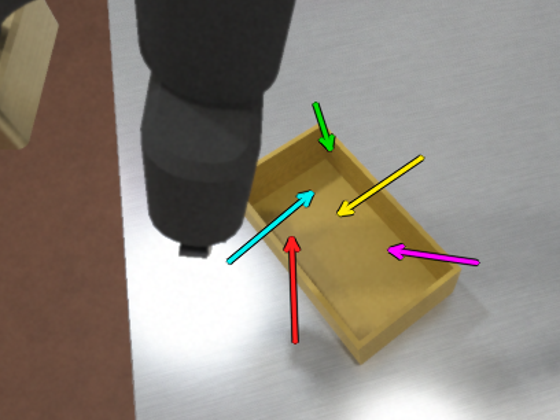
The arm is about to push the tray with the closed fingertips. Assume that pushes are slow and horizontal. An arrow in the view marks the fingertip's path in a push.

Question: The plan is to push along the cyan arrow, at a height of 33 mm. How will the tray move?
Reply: It slides, and turns clockwise by about 35° (seen from above).
